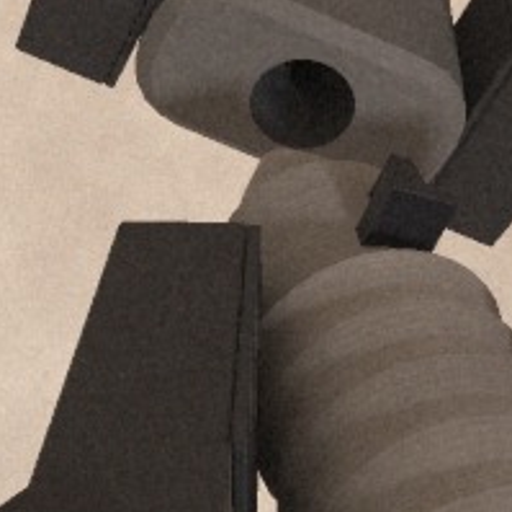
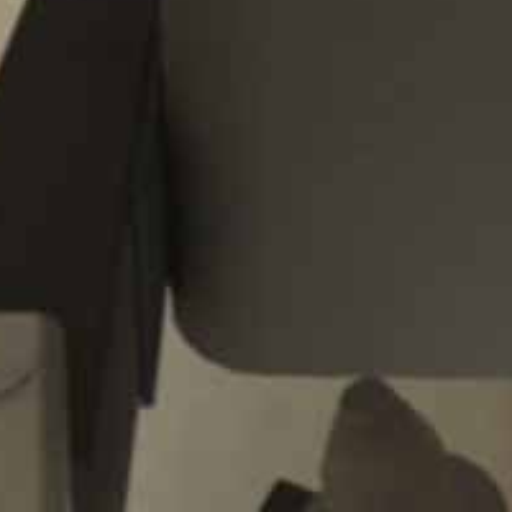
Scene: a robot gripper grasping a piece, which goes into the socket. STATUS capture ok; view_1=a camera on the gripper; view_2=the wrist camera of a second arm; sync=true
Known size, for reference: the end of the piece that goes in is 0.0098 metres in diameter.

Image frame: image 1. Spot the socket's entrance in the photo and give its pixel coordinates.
[302, 104]
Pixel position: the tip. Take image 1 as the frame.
[278, 167]
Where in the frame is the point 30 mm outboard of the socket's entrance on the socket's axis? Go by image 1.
[295, 317]
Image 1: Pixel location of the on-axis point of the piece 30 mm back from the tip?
[385, 393]
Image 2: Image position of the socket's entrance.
[396, 296]
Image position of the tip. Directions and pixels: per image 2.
[365, 395]
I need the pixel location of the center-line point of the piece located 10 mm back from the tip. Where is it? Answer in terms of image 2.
[391, 500]
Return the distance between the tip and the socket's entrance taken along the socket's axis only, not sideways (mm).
11 mm
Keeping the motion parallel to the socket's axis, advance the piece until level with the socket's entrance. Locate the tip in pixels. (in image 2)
[370, 290]
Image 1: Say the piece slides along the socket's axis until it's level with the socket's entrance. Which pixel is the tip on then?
[282, 101]
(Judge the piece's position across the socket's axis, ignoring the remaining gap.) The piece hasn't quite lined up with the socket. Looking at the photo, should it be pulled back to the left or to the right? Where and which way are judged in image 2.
It should be pulled back to the right.
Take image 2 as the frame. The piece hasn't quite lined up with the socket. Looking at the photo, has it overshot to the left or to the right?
It has overshot to the left.
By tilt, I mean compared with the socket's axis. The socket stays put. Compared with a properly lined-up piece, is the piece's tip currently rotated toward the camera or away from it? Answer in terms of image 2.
The tip is rotated 8° away from the camera.
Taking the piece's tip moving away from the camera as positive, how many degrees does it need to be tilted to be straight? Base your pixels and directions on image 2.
-8°
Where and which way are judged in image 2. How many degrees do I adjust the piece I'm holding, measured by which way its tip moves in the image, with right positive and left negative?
14°
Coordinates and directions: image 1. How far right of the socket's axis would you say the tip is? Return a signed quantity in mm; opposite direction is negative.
-2
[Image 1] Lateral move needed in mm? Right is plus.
2 mm
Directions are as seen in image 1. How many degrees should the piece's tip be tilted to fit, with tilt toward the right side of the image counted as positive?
16°
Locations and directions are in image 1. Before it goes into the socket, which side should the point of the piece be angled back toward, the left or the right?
It should be angled back toward the right.
